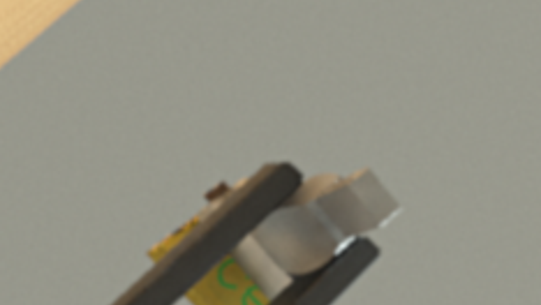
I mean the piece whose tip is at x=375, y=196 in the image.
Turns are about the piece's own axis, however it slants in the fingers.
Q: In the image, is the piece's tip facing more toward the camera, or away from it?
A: toward

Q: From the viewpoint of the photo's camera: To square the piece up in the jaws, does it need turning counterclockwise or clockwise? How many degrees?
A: counterclockwise, 7°

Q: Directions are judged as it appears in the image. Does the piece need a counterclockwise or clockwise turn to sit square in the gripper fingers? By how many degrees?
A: counterclockwise, 7°
